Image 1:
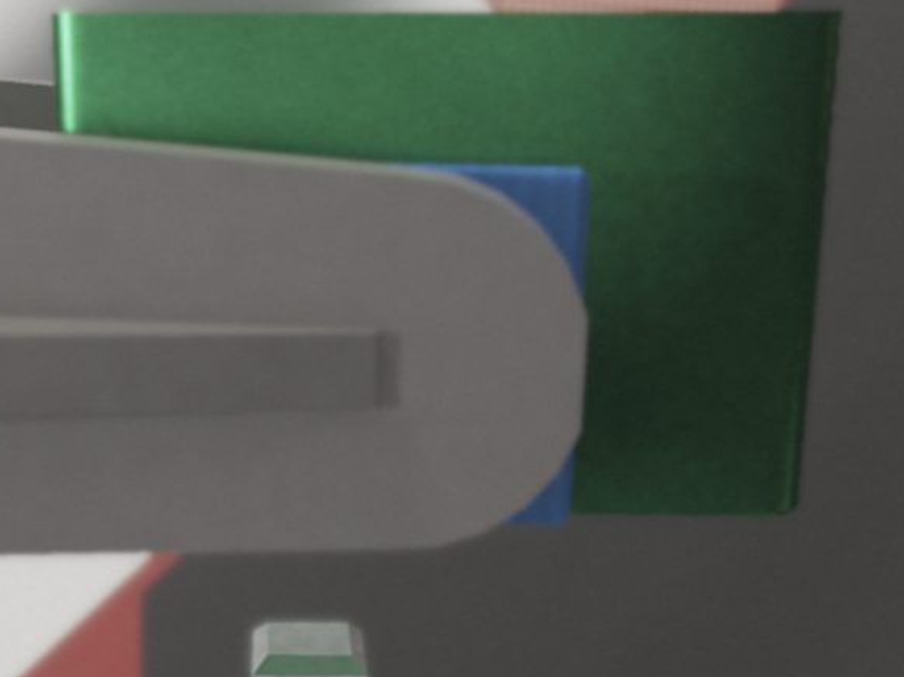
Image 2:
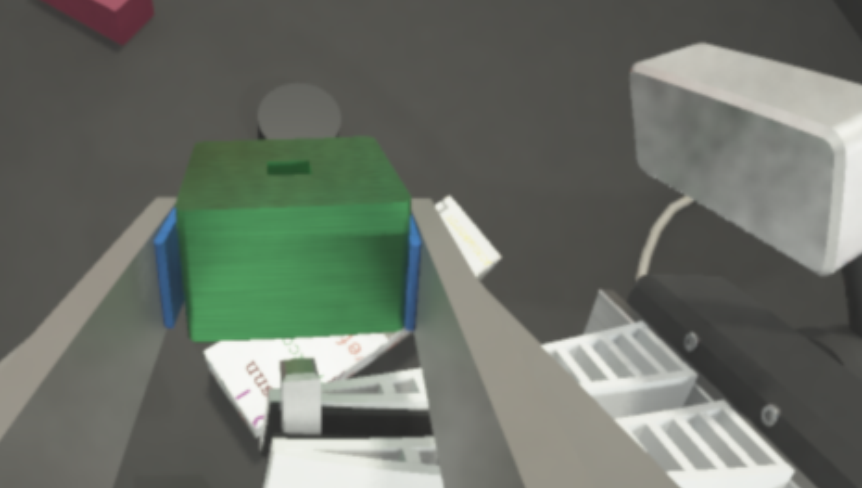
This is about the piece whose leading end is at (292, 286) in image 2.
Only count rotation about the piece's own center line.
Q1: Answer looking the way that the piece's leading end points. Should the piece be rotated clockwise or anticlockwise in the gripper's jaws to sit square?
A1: clockwise
